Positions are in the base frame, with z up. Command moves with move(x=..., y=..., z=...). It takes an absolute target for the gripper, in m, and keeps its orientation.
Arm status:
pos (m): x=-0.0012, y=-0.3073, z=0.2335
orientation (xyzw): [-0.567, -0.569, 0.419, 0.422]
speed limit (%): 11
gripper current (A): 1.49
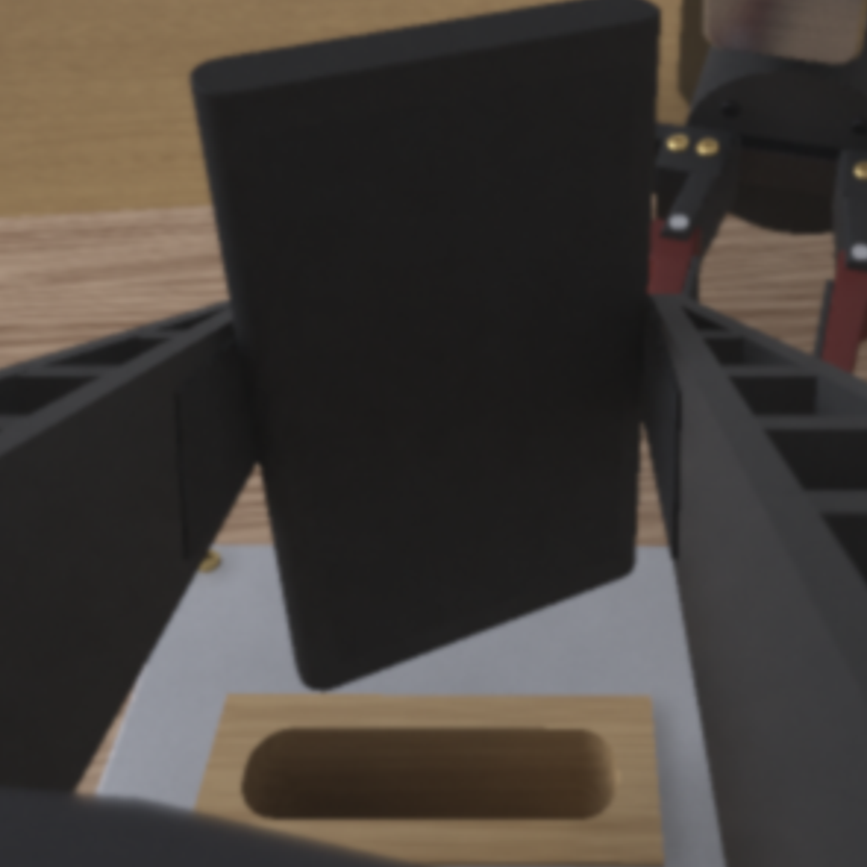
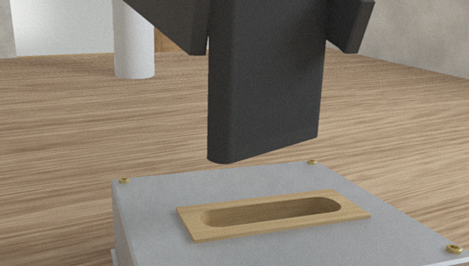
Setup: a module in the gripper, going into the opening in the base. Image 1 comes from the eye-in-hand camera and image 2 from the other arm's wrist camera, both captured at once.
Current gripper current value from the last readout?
1.49 A
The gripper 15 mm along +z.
move(x=-0.0012, y=-0.3073, z=0.2485)
